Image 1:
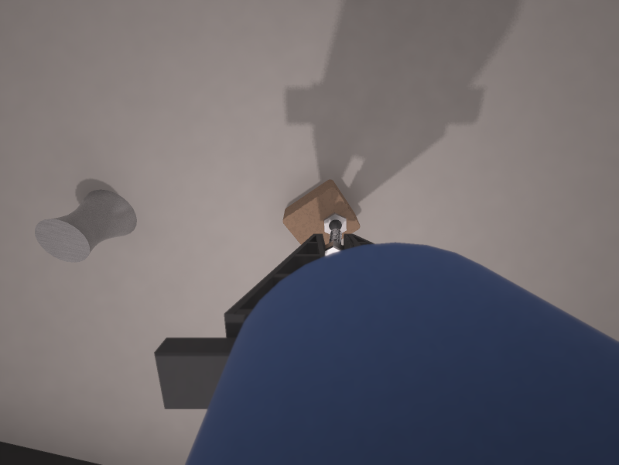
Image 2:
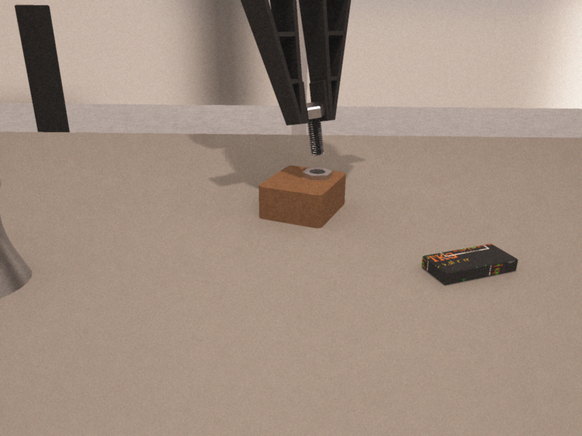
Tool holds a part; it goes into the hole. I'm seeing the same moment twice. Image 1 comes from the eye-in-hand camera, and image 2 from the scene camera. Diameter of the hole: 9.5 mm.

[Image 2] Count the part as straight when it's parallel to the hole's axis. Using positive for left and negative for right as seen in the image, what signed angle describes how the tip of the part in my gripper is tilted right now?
-8°
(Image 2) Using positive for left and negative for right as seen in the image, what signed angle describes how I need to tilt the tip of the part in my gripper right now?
8°
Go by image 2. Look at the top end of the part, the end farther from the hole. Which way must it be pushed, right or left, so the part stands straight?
Right
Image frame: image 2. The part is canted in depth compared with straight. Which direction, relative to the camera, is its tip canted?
Away from the camera
